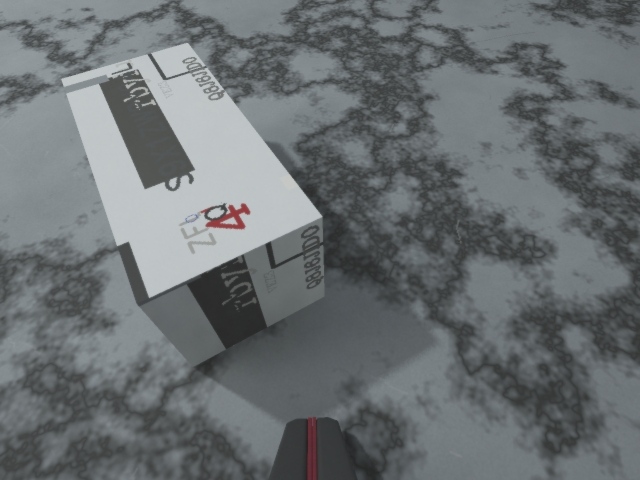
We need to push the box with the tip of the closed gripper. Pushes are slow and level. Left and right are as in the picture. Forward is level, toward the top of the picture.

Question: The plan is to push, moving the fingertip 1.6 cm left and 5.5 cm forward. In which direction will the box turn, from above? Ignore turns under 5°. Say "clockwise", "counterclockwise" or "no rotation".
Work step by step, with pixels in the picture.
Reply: The push goes from (312, 422) to (269, 254).
In the picture, it goes mostly up.
The center of mass is at (189, 185). Projected to the push's height, it's at (203, 216).
The push's line passes right of the center of mass.
Pushing up, right of the center of mass, turns it counterclockwise.
Answer: counterclockwise
